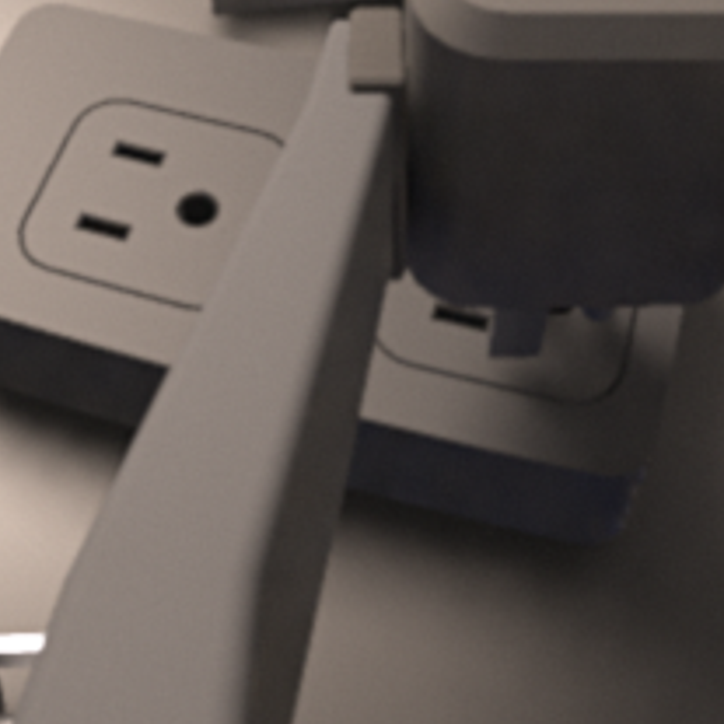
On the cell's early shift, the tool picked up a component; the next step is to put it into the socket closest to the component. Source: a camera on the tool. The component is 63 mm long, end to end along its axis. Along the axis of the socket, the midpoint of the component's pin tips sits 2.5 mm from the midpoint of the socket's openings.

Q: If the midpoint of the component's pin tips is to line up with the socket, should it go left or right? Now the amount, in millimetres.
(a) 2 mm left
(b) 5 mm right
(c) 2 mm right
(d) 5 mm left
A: d

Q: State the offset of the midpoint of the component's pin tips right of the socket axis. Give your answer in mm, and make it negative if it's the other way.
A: 5

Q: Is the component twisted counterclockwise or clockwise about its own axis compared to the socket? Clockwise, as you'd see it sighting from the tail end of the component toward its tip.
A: Counterclockwise

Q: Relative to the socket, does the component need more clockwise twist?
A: Yes.

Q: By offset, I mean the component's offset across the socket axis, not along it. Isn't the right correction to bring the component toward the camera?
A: No

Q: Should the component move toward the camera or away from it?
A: away

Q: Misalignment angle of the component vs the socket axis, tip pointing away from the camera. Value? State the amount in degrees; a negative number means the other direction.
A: 0.4
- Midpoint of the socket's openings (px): (513, 285)
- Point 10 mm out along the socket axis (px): (520, 241)
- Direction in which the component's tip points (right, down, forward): [0.00, 0.65, 0.76]
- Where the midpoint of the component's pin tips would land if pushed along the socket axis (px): (549, 319)
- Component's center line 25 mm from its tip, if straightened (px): (575, 189)
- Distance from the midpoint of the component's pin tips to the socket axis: 7 mm
